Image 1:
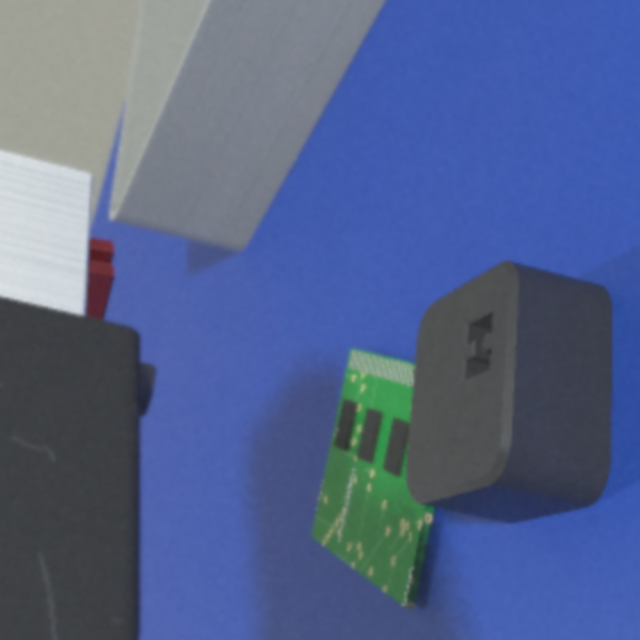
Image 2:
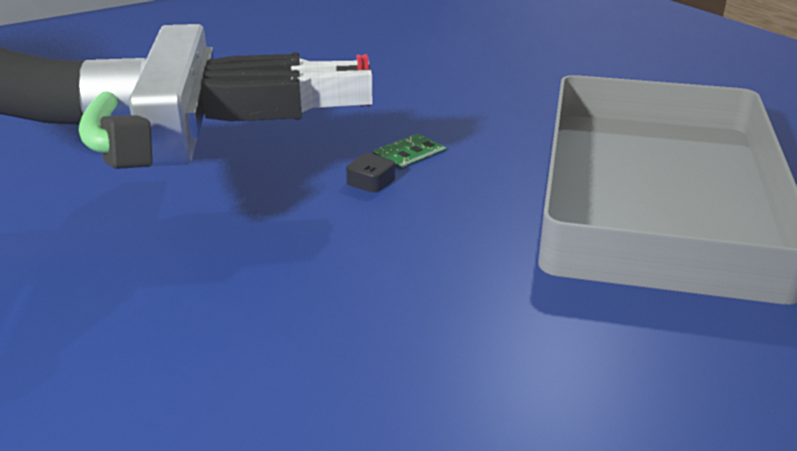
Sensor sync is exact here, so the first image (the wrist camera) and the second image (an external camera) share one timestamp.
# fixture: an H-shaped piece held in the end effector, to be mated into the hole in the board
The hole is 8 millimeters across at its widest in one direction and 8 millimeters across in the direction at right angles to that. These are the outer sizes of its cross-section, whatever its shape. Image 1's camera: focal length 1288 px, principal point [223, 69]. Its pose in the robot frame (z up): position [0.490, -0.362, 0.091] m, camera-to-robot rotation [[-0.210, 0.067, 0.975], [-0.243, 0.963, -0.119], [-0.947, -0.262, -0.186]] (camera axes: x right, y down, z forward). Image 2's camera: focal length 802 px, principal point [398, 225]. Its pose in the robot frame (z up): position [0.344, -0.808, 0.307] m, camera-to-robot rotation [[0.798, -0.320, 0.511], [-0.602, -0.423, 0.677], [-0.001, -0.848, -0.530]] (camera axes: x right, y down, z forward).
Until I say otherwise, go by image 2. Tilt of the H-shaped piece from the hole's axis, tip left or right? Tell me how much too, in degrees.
2° right
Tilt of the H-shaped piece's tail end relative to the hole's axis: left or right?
left
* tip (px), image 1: [109, 282]
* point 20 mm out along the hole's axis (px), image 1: [341, 311]
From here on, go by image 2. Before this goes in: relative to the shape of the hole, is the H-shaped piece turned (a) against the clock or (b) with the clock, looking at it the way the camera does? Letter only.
a
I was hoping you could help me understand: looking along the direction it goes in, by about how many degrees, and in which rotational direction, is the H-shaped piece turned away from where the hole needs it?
38° counterclockwise
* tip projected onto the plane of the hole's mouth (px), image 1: [475, 370]
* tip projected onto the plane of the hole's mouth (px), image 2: [366, 167]
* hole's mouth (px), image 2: [370, 168]
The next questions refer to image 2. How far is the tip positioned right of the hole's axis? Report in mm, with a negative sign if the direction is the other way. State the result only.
-3.0
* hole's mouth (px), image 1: [476, 344]
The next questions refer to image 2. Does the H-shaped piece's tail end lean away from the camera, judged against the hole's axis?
yes
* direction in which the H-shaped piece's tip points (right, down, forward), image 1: [0.97, 0.18, 0.18]
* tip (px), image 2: [365, 105]
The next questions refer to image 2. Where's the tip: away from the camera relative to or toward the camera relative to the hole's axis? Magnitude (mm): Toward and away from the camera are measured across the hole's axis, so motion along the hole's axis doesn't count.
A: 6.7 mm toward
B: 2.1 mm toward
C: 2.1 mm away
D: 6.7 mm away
C
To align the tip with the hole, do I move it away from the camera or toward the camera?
toward
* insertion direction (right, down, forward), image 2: [0.00, 0.85, 0.53]
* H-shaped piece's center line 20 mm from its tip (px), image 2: [363, 79]
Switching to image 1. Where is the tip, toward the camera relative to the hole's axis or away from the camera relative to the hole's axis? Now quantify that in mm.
1.1 mm toward
